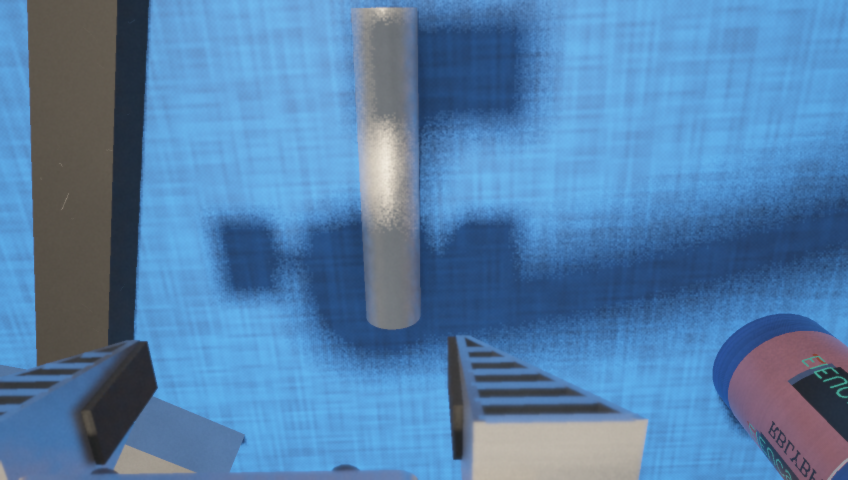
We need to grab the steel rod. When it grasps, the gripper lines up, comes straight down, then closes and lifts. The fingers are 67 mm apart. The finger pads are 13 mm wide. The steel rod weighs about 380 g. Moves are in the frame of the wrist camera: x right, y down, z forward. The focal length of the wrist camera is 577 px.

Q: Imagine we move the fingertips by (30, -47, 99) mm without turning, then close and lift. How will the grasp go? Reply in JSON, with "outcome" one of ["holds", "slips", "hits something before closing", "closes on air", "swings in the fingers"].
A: {"outcome": "holds"}

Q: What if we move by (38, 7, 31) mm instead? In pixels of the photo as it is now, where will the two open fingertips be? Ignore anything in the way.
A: (339, 366) and (577, 363)

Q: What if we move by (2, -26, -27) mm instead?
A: (97, 253) and (466, 248)

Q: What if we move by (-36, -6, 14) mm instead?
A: (34, 328) and (300, 325)

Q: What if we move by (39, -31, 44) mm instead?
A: (350, 231) and (571, 228)
